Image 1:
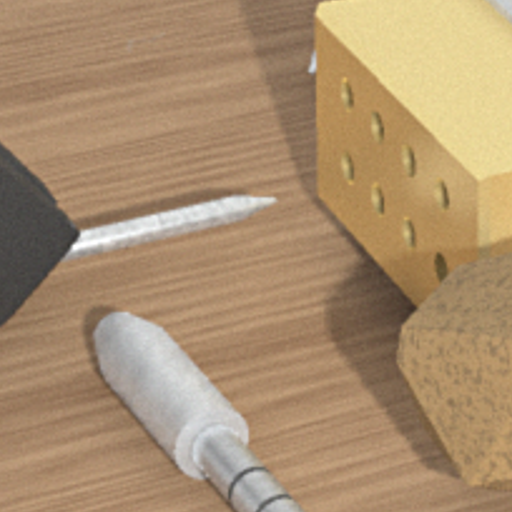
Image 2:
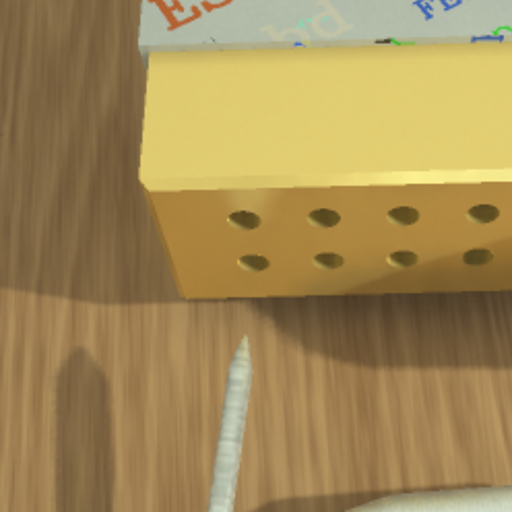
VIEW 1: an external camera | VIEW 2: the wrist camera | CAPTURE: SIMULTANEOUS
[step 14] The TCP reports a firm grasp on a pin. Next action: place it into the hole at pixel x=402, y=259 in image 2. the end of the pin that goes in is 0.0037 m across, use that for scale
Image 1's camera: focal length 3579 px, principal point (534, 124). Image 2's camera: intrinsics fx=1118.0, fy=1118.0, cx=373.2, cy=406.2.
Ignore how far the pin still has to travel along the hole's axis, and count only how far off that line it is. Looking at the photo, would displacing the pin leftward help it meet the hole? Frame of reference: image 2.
No

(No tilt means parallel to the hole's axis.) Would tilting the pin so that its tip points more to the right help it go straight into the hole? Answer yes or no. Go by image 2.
no

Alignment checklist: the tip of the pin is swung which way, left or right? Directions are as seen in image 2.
right

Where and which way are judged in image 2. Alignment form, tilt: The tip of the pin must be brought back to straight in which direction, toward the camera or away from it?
The tip must be brought back 7° away from the camera.

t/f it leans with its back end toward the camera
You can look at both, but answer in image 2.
false

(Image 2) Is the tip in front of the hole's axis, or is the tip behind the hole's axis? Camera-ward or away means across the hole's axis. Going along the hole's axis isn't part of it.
Behind

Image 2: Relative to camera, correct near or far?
Near

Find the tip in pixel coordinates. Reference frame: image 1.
(276, 199)

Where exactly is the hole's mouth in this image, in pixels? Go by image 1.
(409, 234)

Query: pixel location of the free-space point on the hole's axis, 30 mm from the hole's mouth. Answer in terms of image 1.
(200, 275)

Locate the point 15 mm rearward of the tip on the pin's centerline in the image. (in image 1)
(172, 223)

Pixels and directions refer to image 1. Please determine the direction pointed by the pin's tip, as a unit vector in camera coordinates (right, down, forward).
[0.95, -0.22, 0.23]

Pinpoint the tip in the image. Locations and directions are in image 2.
(245, 335)

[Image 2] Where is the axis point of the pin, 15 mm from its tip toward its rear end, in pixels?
(231, 431)

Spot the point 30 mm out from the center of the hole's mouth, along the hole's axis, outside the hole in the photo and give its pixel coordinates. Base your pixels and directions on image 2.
(409, 443)

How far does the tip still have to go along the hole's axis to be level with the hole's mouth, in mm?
10.3 mm

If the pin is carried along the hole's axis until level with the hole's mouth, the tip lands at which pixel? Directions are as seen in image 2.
(247, 276)

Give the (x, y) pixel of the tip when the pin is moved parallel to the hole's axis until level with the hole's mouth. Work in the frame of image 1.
(344, 186)

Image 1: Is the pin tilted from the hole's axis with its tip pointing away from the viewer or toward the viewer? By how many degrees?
9° toward

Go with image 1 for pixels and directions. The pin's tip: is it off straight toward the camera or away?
Toward, by 9°.
